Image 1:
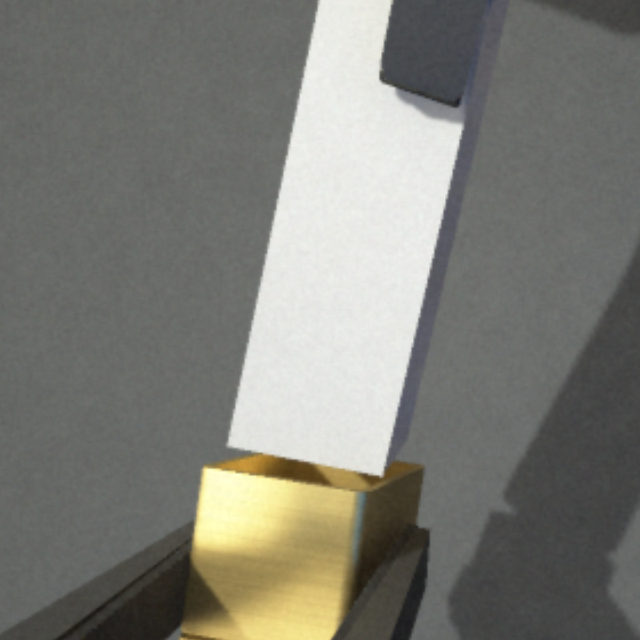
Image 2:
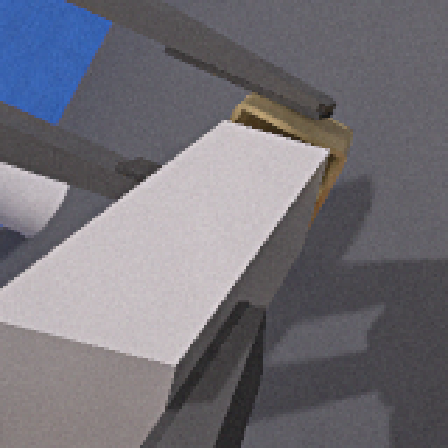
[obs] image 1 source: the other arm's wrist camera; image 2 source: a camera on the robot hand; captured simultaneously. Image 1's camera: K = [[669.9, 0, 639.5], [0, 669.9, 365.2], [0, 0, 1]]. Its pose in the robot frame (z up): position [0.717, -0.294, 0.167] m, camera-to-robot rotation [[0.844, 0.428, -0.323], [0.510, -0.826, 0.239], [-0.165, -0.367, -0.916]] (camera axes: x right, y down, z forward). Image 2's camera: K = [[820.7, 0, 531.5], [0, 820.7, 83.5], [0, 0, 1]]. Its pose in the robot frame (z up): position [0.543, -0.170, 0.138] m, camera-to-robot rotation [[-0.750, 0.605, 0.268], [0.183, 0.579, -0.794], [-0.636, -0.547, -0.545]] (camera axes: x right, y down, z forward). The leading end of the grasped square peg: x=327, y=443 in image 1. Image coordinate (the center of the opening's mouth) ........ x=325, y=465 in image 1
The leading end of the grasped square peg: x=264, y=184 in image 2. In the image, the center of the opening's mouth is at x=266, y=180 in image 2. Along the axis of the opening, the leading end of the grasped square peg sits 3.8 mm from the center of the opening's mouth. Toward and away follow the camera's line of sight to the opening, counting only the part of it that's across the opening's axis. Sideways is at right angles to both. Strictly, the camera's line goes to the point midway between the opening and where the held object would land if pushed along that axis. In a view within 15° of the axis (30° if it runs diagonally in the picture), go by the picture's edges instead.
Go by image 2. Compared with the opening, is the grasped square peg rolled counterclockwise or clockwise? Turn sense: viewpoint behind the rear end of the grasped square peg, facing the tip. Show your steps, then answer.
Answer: Across its tip, its midline runs from x=212, y=169 to x=316, y=198
Matched to the opening, that would run from x=216, y=159 to x=312, y=209
So it's rolled about 13° counterclockwise
So: Counterclockwise
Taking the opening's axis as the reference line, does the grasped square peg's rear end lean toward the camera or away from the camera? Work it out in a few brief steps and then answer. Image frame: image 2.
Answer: Tip at x=264, y=184
50 mm back along its center line: x=170, y=293
If it were straight, that would be at x=210, y=273
The difference has a component of 37.9 px away from the camera
At about 6.58 px/mm, that's 37.9 / 6.58 = 5.8 mm
Its rear end leans asin(5.8 / 50) = 7° that way, so its tip points toward the camera
So: Away
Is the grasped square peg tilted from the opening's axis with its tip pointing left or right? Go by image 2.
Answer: Right
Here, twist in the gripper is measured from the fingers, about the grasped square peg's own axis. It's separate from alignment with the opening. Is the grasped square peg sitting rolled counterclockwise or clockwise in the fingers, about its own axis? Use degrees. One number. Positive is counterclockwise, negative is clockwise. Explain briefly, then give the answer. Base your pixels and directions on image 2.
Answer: Across its tip, its midline runs from x=212, y=169 to x=316, y=198
Square in the fingers, that would run from x=210, y=178 to x=318, y=189
So it's rolled about 10° clockwise
So: -10
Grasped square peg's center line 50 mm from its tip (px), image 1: x=393, y=143
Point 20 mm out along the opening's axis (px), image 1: x=342, y=346
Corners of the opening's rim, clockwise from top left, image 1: x=212, y=466, x=296, y=446, x=417, y=465, x=360, y=490
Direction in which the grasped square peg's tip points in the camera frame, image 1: [-0.25, 0.96, 0.09]
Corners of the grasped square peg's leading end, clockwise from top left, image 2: x=224, y=120, x=329, y=150, x=303, y=246, x=200, y=218
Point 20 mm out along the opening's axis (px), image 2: x=249, y=207
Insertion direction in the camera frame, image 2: [-0.16, -0.14, 0.98]
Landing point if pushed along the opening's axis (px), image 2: x=267, y=179
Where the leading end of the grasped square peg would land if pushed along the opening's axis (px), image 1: x=324, y=465
